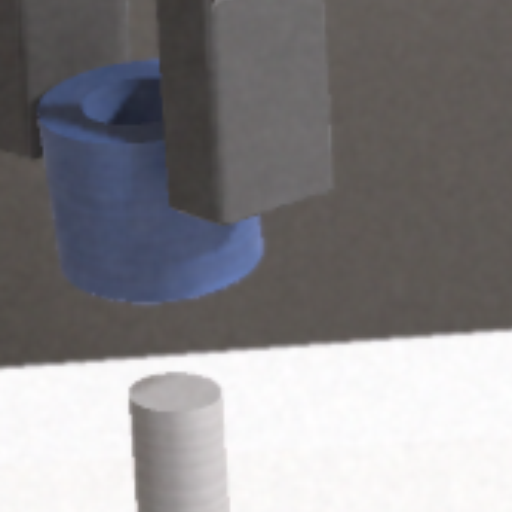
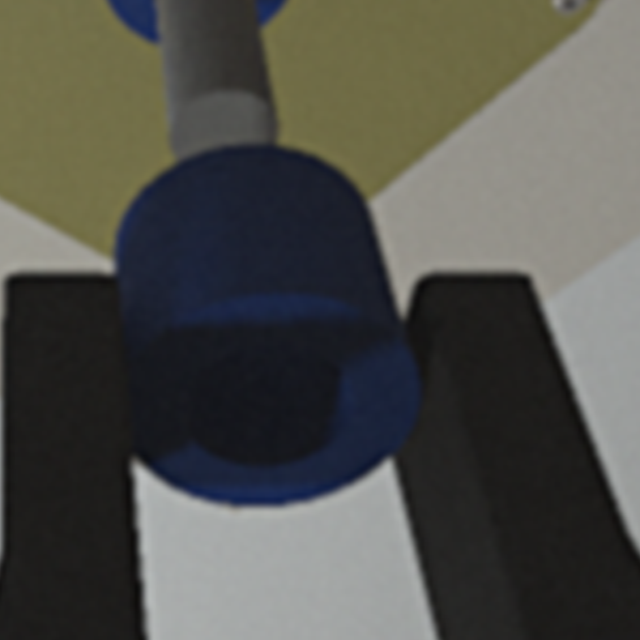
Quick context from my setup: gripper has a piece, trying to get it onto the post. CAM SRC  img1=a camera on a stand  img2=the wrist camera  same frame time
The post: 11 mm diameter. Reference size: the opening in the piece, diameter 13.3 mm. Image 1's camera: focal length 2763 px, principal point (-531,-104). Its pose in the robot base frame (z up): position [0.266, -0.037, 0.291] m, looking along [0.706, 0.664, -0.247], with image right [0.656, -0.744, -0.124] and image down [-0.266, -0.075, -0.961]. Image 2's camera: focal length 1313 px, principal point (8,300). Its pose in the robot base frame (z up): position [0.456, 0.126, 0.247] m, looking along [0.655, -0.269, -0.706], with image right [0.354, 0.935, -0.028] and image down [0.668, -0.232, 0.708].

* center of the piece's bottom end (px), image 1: (160,256)
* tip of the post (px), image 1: (175,391)
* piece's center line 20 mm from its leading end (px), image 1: (139,102)
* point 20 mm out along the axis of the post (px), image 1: (164,236)
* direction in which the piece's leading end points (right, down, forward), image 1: [0.20, 0.93, 0.30]
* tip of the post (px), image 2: (224,135)
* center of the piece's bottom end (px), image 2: (243,250)
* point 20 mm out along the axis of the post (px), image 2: (244,274)
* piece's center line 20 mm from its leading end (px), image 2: (266,406)
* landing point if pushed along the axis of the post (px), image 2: (225,129)
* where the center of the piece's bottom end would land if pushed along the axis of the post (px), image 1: (169,393)
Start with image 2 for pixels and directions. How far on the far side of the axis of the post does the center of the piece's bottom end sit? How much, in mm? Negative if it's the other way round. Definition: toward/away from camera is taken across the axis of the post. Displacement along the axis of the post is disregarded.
-1
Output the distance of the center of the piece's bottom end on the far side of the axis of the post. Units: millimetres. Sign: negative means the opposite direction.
-1
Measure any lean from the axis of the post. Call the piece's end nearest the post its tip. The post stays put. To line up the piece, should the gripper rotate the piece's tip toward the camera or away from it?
Rotate the tip 5.5° toward the camera.
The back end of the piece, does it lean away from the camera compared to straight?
No
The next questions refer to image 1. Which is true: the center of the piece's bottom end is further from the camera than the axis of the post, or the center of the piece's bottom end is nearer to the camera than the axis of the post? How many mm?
0 mm
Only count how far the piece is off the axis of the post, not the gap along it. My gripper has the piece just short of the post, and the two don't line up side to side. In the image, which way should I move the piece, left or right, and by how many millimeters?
Right, 1 mm
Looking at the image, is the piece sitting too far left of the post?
Yes
